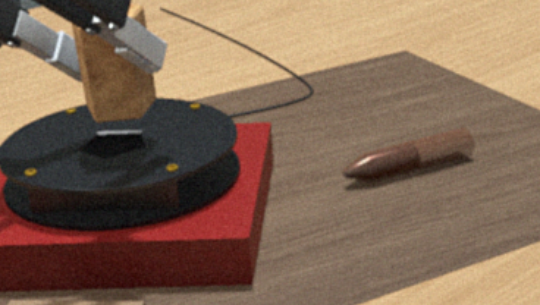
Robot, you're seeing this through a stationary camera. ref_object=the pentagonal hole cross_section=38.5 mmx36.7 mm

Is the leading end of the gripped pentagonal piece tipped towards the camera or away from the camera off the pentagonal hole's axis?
Away

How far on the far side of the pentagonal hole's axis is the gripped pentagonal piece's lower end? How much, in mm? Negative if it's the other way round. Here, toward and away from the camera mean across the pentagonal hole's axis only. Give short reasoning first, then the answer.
Leading end at (121, 107), pentagonal hole at (113, 143)
Gap along the axis ≈ 20.4 mm
Pushed straight in, it lands at (125, 143)
Its miss has a component of 1.5 px towards the camera
Scale that way ≈ 0.69 px/mm
Offset = 1.5 / 0.69 = 2.2 mm
Answer: -2.2

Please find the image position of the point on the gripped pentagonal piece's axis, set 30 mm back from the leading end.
(112, 55)

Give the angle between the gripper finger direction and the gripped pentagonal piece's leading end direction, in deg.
44 degrees

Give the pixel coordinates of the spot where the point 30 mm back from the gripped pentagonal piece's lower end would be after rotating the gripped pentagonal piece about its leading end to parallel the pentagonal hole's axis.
(113, 53)
